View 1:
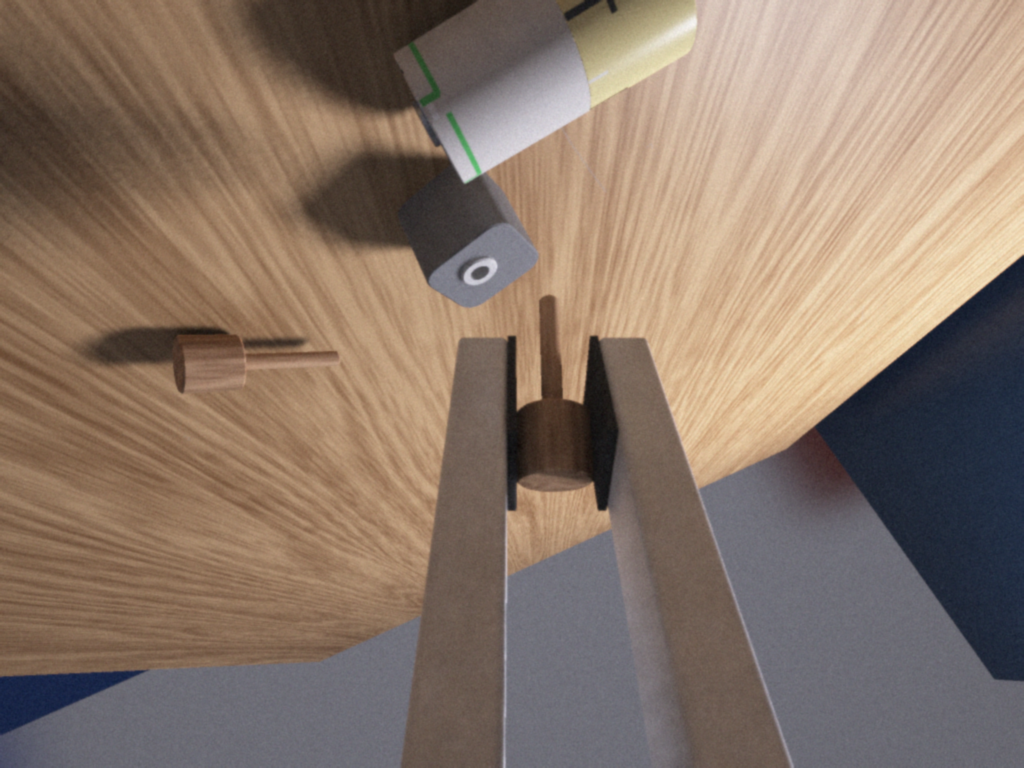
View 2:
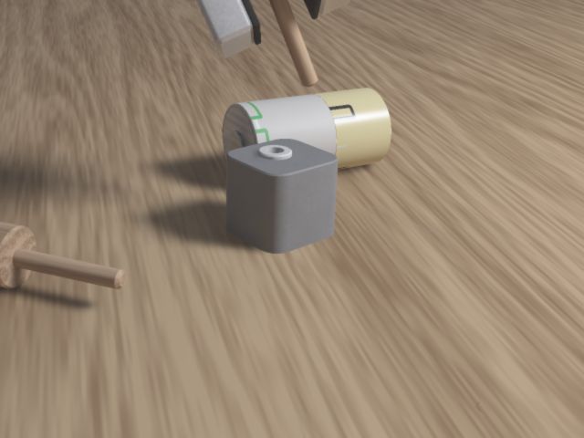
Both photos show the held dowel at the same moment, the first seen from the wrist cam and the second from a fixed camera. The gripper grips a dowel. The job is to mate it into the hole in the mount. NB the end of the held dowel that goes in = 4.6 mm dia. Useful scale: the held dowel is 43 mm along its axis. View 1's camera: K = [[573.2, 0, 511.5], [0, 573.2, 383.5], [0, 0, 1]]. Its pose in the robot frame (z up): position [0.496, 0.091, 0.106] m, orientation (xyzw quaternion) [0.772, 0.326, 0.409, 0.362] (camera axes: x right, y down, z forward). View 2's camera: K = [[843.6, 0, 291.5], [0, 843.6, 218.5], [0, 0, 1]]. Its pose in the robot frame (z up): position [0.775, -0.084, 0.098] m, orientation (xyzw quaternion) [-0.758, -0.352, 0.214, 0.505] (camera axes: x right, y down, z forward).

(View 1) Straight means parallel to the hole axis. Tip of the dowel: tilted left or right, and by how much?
Right by 22°

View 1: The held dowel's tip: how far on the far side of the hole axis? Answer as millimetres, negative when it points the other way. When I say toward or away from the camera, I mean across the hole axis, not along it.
-2.1

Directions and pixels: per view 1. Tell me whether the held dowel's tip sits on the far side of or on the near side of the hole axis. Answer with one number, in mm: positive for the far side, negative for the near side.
-2.1

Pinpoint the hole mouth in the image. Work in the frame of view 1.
[480, 273]

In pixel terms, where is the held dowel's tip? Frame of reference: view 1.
[548, 298]

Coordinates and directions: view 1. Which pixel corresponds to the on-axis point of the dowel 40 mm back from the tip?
[554, 466]

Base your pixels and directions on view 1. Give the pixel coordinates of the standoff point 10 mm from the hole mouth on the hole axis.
[495, 304]

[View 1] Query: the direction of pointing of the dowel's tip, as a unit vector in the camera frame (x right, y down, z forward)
[0.00, -0.90, 0.43]

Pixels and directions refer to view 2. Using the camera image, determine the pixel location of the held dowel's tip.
[311, 84]

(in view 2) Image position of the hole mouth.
[275, 150]

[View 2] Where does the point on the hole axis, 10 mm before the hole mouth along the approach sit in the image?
[275, 114]

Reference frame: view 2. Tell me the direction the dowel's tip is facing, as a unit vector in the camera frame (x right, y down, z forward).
[0.36, 0.82, 0.45]

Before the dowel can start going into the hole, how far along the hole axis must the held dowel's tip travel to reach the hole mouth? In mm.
16.7 mm

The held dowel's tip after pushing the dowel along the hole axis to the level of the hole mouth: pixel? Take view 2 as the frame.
[308, 142]

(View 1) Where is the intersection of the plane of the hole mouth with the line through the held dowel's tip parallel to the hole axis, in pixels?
[519, 245]

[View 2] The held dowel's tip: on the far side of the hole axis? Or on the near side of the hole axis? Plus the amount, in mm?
far side, 7.4 mm

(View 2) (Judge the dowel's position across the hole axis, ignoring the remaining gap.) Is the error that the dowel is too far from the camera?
Yes
